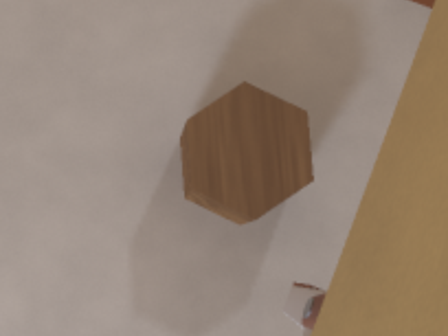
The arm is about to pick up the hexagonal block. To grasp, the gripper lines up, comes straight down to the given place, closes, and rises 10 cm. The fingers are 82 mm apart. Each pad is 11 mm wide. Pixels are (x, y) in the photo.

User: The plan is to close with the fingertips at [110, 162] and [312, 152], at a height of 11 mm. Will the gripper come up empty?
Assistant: No
